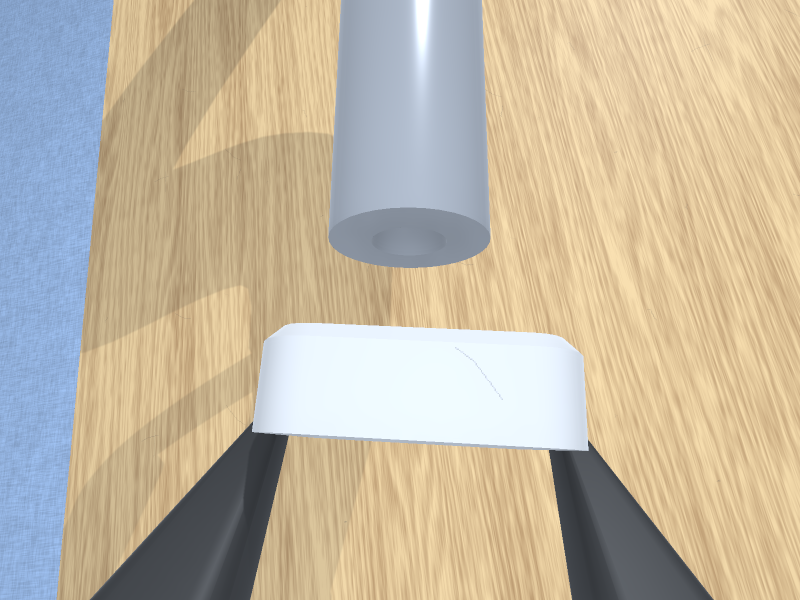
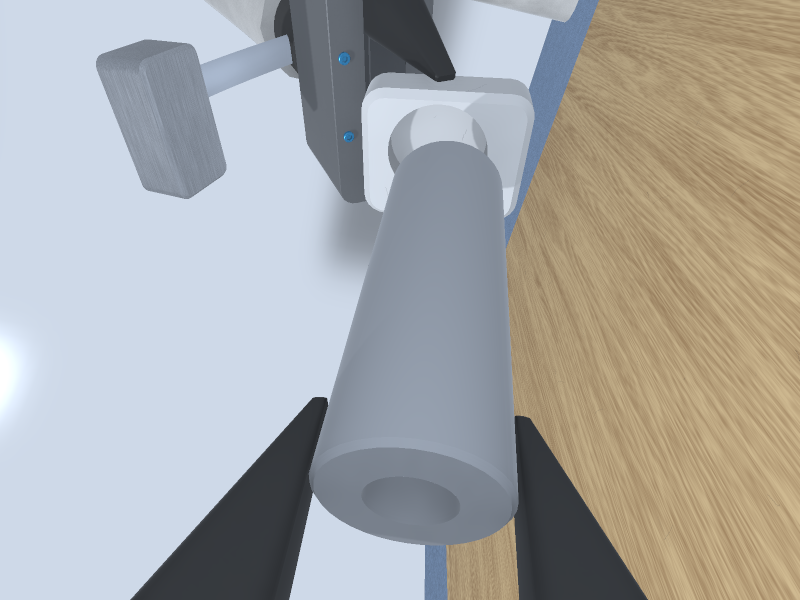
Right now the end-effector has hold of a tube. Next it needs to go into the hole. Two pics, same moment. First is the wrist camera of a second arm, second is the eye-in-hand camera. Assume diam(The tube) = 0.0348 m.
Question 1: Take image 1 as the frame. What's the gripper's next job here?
Swing the tube's rear end 2.3° to the right, pivoting on its tip. Shift the tube 4.0 mm toward the viewer. Then slide it straight in.
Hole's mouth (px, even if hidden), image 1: (402, 356)
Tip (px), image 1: (409, 242)
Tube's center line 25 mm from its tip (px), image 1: (409, 140)
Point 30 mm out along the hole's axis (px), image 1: (410, 215)
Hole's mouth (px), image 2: (437, 153)
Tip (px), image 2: (446, 193)
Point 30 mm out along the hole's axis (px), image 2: (432, 200)
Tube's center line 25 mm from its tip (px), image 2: (441, 238)
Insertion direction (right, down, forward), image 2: [0.10, -0.69, 0.71]
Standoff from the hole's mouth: 25.6 mm
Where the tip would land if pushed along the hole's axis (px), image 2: (448, 154)
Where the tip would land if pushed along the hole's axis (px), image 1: (403, 359)
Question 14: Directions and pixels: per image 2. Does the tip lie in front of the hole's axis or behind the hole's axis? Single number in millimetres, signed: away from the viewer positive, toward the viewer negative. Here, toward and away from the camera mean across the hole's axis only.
0.0
